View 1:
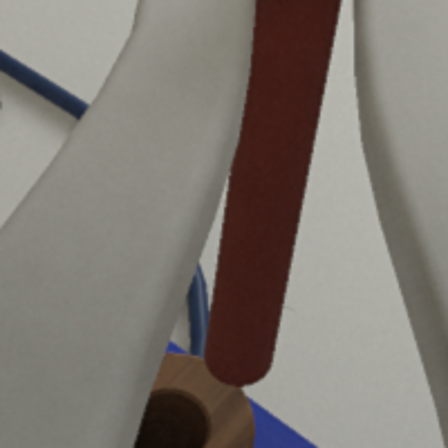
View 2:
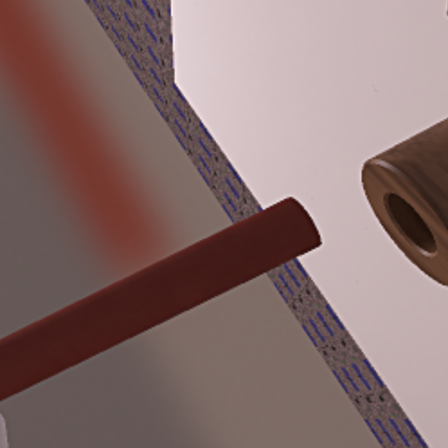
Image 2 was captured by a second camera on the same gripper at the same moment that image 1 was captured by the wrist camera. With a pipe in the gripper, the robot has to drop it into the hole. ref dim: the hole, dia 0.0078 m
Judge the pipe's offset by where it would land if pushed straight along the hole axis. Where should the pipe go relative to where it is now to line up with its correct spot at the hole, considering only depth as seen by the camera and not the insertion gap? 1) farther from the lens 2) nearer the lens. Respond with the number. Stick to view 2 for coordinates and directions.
1

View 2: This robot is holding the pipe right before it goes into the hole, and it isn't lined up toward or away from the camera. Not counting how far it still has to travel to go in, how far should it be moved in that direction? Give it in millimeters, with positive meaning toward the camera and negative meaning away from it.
-2.6 mm
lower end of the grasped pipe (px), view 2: (304, 221)
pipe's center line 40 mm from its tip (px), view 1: (293, 25)
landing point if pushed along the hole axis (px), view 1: (231, 422)

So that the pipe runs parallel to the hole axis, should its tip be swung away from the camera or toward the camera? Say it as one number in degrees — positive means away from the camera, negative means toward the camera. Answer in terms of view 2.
-1
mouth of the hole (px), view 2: (409, 224)
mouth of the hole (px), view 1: (167, 428)

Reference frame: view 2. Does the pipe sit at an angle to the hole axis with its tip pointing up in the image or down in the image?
down

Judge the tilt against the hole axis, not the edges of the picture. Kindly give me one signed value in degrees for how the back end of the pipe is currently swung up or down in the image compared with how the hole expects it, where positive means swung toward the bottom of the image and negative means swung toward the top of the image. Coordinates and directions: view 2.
-2°
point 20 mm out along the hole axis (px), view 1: (175, 293)
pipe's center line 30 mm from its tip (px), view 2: (73, 333)

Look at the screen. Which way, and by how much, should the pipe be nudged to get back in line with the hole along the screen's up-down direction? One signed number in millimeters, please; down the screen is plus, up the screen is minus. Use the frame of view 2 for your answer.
+5.5 mm
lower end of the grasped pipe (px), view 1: (238, 355)
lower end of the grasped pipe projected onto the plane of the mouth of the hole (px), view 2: (385, 178)
